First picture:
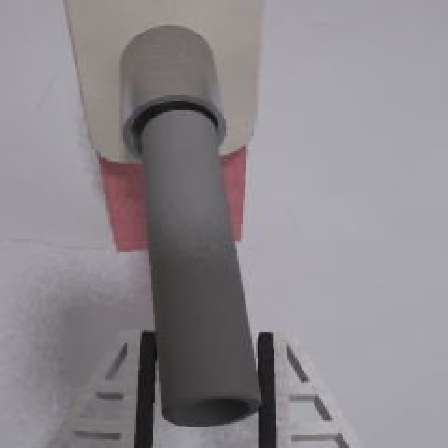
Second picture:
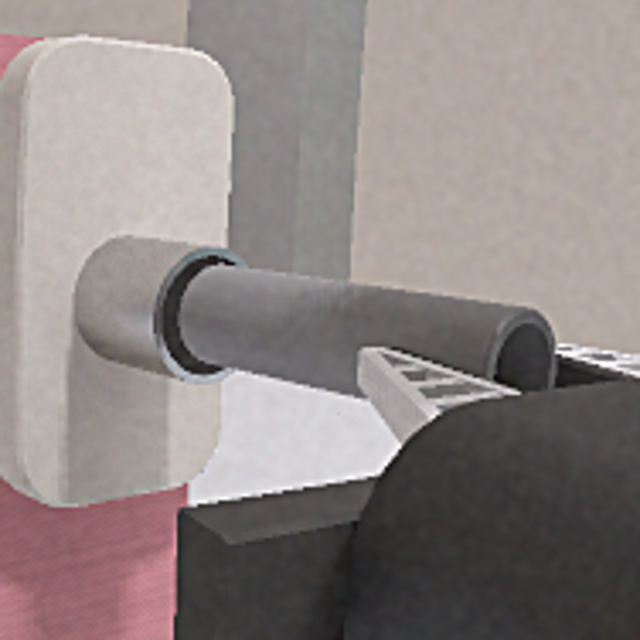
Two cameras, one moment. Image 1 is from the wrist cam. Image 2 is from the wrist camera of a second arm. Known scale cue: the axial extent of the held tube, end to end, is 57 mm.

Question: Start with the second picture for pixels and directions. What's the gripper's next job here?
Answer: It's lined up and straight, so push it straight in.
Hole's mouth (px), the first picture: (174, 133)
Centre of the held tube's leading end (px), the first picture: (178, 136)
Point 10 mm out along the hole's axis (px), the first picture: (178, 170)
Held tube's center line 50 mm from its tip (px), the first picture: (207, 368)
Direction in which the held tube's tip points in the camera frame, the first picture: [-0.11, -0.73, 0.68]
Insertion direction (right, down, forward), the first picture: [-0.11, -0.73, 0.67]
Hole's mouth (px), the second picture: (209, 315)
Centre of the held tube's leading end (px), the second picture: (218, 314)
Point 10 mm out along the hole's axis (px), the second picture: (251, 324)
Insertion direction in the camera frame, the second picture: [-0.82, -0.11, 0.56]
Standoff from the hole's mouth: 1.4 mm
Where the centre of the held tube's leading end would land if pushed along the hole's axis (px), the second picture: (212, 313)
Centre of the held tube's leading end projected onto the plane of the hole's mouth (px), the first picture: (178, 132)
